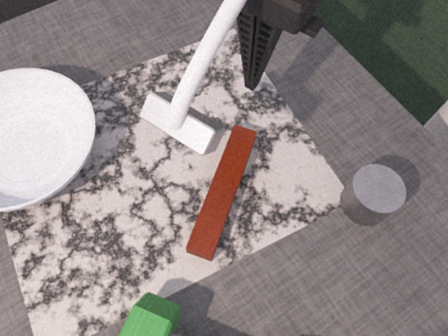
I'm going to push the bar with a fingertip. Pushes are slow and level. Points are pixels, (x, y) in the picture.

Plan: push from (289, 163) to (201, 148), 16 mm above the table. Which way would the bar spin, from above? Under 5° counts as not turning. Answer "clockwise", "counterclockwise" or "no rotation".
counterclockwise
